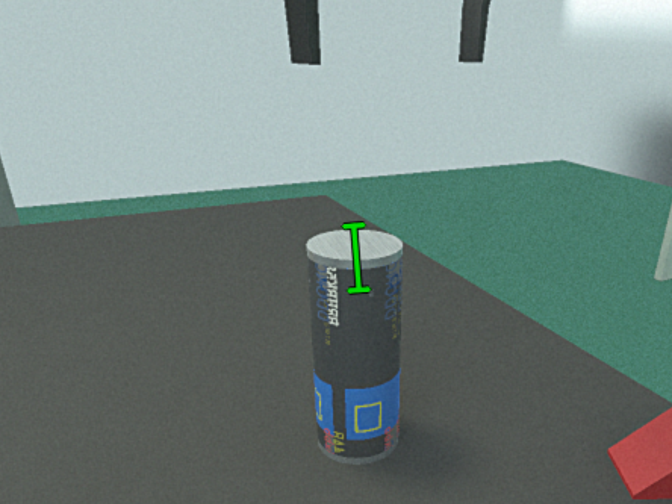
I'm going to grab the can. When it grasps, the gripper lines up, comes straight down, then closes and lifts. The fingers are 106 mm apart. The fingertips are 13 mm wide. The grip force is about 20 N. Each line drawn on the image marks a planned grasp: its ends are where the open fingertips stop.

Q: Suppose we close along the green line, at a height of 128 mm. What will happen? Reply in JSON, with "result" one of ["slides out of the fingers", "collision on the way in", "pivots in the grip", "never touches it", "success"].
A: {"result": "success"}
